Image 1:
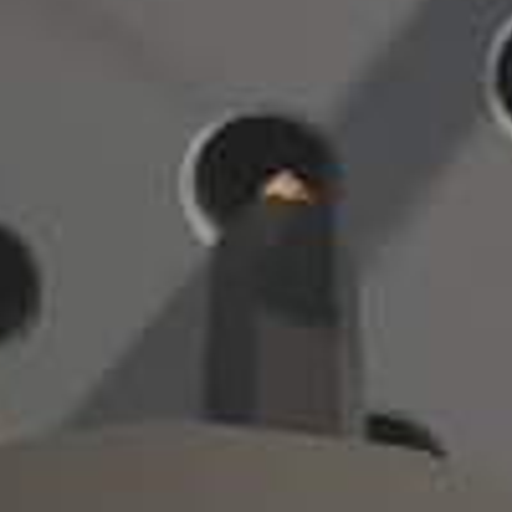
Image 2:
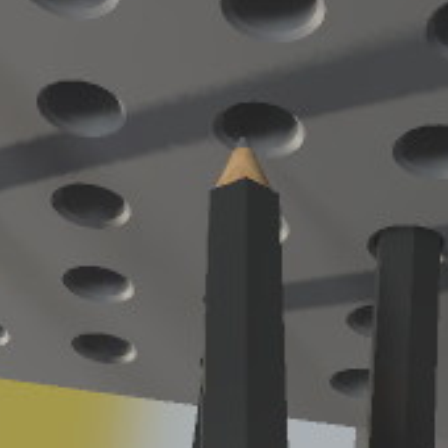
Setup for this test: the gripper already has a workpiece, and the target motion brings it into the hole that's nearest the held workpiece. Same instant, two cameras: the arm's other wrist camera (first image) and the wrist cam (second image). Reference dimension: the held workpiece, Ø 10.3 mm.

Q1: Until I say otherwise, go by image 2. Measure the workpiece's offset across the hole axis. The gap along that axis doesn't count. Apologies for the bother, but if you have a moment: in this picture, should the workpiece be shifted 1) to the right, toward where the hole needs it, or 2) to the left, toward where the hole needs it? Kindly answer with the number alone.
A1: 1

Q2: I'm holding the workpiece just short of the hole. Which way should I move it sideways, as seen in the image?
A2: Right.

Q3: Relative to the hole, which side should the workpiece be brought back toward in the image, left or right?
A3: Right

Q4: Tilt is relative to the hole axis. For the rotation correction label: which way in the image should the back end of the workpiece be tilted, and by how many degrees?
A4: Left, 5°

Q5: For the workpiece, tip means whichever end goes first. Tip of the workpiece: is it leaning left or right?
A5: Left.

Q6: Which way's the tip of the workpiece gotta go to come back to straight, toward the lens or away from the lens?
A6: Toward

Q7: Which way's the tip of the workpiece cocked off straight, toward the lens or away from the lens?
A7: Away

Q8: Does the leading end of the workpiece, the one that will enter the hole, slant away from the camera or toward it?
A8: away
